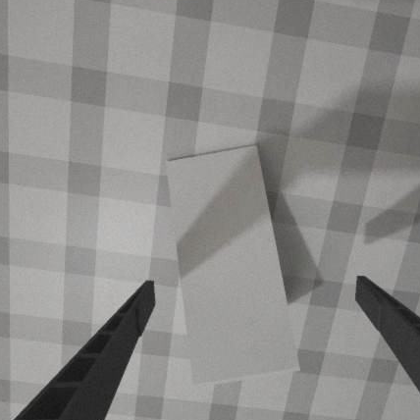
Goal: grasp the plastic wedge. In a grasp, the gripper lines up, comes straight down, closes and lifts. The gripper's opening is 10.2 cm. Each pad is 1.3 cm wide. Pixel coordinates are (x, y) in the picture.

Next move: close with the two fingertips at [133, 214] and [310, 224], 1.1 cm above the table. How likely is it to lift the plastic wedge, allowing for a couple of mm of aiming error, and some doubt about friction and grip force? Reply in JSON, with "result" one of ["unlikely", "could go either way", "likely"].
{"result": "could go either way"}
